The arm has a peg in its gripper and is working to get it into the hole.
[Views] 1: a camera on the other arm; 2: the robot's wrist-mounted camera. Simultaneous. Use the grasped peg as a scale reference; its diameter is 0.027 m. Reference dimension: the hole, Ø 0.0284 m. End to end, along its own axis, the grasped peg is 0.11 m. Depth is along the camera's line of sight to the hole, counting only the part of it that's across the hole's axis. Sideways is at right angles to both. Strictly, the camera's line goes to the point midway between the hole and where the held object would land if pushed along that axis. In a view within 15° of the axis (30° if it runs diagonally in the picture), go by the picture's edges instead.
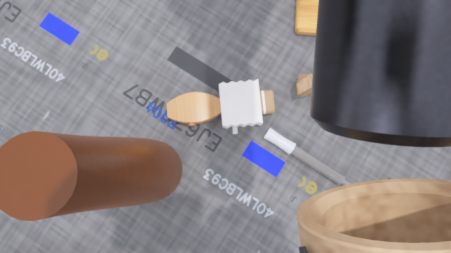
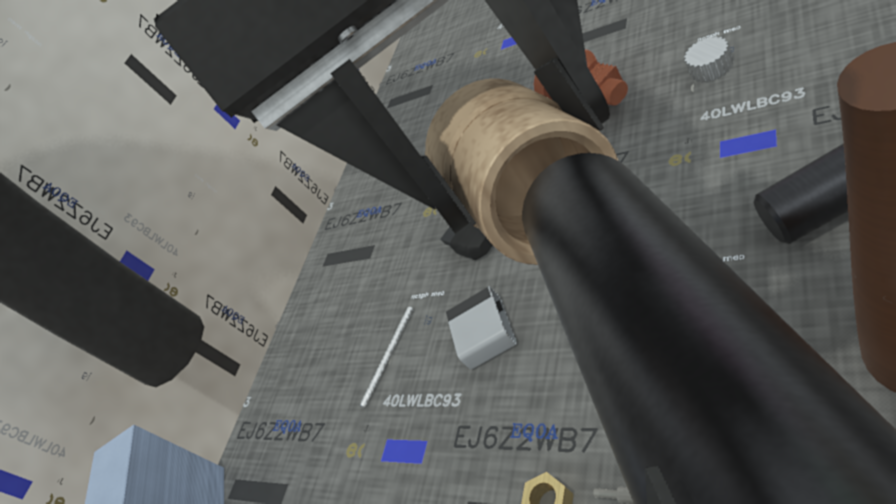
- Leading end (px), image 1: [386, 130]
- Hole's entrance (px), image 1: [399, 204]
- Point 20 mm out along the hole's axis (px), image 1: [384, 99]
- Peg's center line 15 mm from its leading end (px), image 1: [397, 44]
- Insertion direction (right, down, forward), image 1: [0.16, 0.99, 0.05]
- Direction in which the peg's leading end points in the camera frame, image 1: [-0.03, 0.98, 0.20]
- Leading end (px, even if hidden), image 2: [580, 208]
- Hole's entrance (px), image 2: [552, 195]
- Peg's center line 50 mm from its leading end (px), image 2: [654, 321]
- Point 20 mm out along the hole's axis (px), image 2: [590, 226]
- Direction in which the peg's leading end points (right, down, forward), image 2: [-0.04, -0.41, 0.91]
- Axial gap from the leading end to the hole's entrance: 14.5 mm
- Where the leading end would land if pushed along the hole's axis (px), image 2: [553, 188]
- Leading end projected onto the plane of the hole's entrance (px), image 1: [396, 208]
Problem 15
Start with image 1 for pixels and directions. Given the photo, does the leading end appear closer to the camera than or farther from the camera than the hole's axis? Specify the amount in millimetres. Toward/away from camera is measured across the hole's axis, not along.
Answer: Closer, 1.9 mm
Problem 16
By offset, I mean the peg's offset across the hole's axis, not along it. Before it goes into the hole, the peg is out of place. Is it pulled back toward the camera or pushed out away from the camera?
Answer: Pulled back
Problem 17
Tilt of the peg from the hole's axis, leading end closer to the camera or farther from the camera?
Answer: Farther
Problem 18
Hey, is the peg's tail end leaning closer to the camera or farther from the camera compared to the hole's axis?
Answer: Closer
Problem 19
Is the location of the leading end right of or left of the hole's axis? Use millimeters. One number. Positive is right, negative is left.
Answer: -0.5
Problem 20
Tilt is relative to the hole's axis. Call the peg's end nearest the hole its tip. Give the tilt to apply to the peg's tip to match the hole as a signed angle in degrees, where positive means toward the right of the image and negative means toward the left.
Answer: +13°
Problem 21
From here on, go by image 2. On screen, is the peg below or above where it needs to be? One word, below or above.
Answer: above
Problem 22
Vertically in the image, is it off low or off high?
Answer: High
